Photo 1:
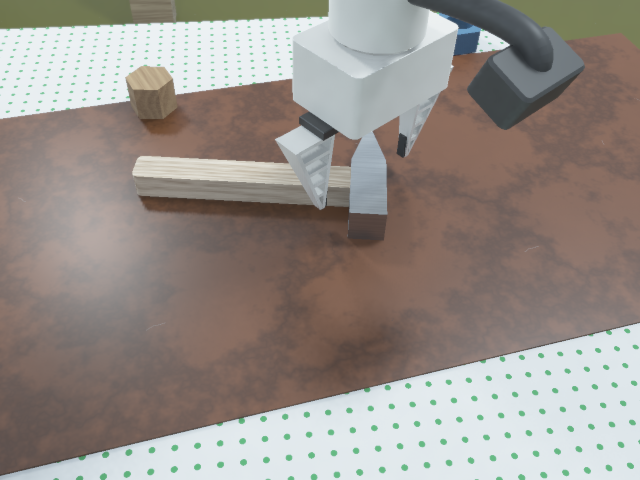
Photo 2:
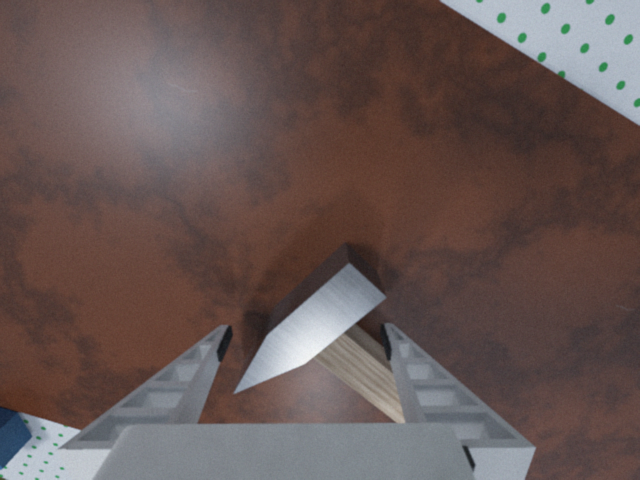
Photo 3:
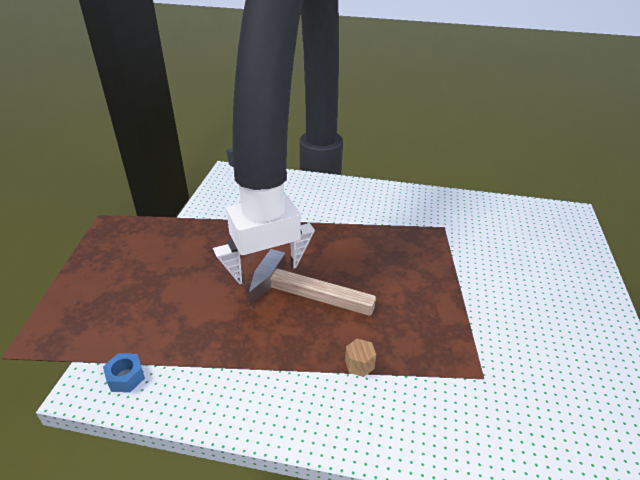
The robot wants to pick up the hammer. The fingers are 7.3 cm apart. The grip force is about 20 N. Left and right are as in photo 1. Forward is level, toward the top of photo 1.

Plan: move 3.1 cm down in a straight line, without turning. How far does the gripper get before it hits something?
About 1.5 cm
